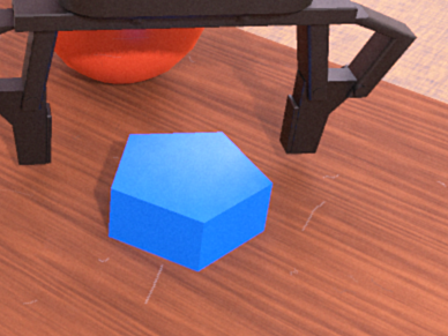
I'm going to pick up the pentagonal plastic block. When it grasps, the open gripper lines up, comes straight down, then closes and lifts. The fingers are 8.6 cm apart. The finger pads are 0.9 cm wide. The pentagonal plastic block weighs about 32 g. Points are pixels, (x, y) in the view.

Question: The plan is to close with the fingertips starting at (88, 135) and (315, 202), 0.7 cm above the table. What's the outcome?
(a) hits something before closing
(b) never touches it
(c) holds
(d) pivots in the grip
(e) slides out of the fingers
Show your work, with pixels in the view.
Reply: Way in: clear.
The fingers overlap it by 1.3 cm from their tips.
They meet a corner or a slope.
That's too steep for friction to hold.
Answer: e
